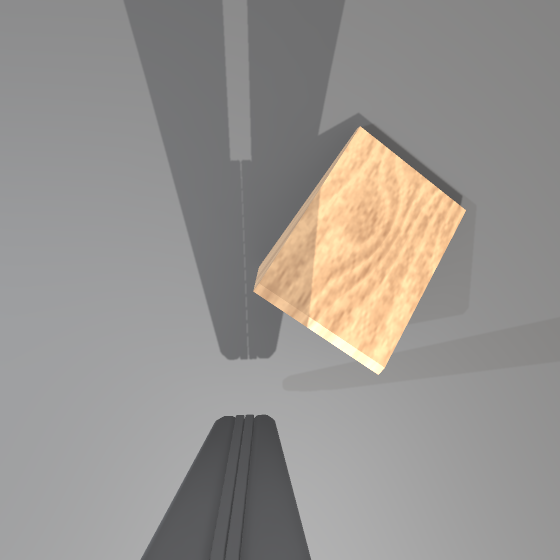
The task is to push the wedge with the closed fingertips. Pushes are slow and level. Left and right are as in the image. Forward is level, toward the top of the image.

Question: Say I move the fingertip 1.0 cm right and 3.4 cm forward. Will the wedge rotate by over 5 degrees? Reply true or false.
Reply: true

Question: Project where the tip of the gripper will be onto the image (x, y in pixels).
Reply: (288, 284)

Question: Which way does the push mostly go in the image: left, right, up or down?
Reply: up

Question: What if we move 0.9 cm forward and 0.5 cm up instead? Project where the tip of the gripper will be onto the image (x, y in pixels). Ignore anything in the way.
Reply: (242, 399)
